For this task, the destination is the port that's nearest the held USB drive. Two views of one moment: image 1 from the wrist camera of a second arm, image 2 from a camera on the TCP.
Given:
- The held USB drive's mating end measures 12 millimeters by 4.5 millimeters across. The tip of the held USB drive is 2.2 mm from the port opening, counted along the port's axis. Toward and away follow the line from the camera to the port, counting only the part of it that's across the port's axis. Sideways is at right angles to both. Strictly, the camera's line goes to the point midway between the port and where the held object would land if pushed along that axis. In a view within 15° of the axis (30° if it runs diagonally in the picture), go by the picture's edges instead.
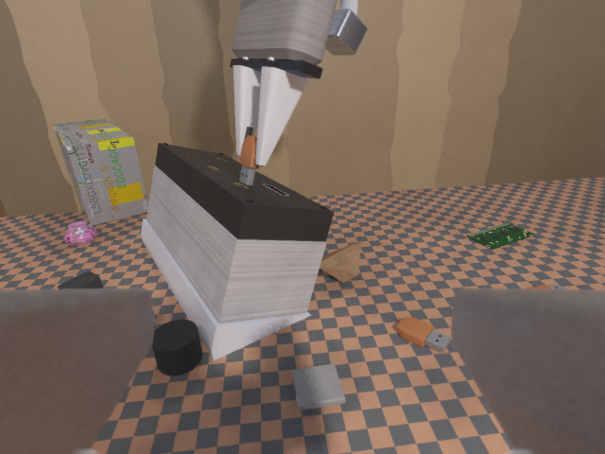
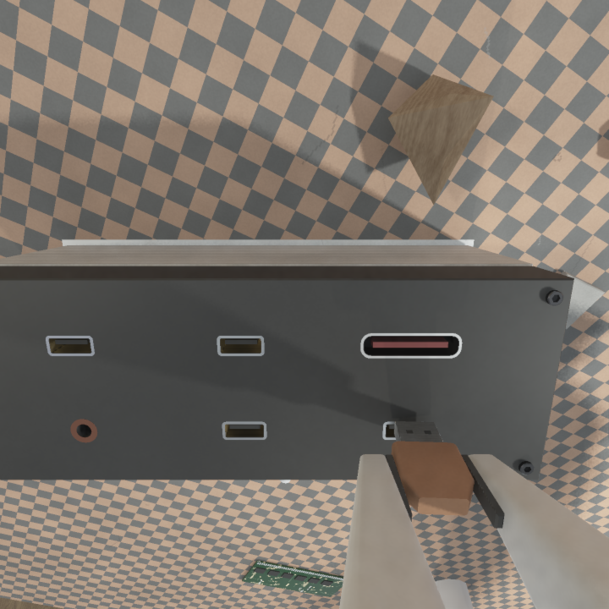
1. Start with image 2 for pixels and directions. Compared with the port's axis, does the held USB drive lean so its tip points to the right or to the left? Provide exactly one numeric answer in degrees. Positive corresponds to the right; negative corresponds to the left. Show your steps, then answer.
Tip at (413, 427)
30 mm back along its center line: (441, 500)
If it were straight, that would be at (447, 499)
The difference has a component of 6.7 px to the left
At about 4.28 px/mm, that's 6.7 / 4.28 = 1.6 mm
Its back end leans asin(1.6 / 30) = 3° that way, so its tip points to the right
Answer: 3

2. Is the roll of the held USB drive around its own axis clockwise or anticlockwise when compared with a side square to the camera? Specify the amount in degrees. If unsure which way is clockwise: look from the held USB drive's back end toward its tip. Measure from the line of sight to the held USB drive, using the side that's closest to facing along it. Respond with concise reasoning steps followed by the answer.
Across its tip, its midline runs from (394, 427) to (433, 428)
Square to the camera, that would run from (395, 433) to (432, 421)
So it's rolled about 22° clockwise
Answer: Clockwise, 22 degrees

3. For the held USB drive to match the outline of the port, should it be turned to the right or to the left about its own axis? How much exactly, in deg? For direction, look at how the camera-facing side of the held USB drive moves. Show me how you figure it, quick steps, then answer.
Across its tip, its midline runs from (394, 427) to (433, 428)
Matched to the port, that would run from (394, 427) to (433, 428)
So it's rolled about 0°
Answer: 0 degrees

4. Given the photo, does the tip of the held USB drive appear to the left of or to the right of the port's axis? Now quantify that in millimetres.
Right, 2.9 mm

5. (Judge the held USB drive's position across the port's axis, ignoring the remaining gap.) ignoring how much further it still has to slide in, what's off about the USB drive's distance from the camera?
it's too close

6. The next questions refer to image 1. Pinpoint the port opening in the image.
(240, 185)

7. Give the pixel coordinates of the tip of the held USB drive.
(245, 183)

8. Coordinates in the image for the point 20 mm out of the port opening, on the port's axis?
(246, 156)

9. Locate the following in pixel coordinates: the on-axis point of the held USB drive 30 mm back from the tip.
(253, 139)

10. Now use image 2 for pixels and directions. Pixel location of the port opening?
(405, 430)

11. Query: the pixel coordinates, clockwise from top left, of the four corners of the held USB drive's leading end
(394, 420), (434, 421), (433, 434), (393, 433)

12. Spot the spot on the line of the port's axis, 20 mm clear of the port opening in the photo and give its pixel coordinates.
(423, 473)

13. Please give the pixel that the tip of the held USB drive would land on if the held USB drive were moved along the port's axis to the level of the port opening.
(412, 423)

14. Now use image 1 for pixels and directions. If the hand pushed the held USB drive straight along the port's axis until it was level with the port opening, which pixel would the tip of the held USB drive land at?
(245, 186)

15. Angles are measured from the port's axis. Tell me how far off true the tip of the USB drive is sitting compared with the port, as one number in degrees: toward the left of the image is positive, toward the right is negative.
-2°

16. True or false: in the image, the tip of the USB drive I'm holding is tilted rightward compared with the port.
True
